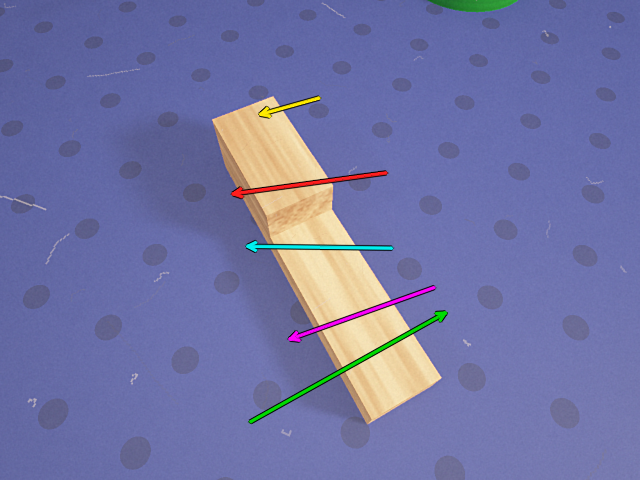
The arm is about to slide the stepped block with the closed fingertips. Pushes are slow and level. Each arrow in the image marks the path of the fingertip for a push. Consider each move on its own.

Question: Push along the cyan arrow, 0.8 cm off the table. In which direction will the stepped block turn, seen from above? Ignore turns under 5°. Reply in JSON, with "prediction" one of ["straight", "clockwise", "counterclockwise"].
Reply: {"prediction": "clockwise"}

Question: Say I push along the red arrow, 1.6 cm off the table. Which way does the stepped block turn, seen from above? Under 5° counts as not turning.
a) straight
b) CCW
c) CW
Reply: b

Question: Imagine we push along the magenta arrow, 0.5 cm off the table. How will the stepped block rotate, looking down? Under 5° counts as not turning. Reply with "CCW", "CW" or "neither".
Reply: CW
